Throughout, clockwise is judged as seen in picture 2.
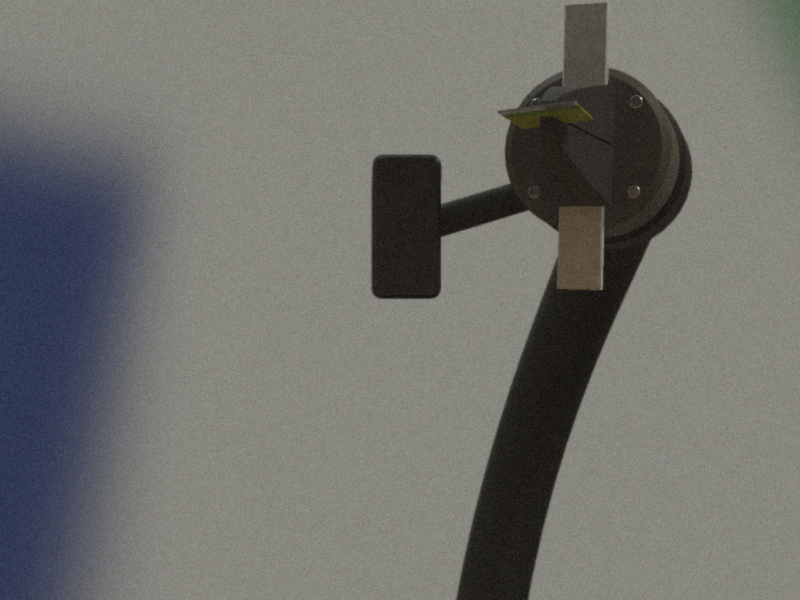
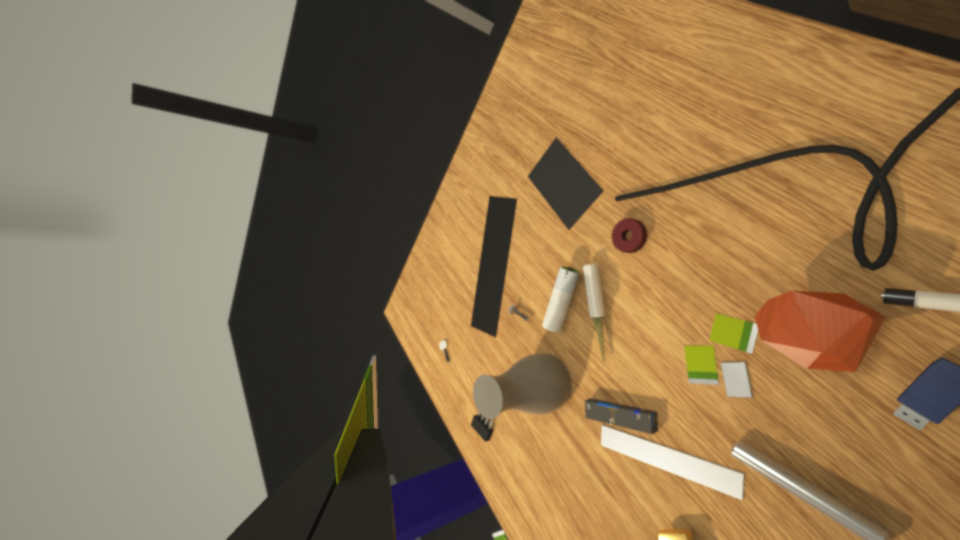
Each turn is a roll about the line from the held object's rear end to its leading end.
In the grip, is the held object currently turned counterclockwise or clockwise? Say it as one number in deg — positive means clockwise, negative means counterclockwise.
6
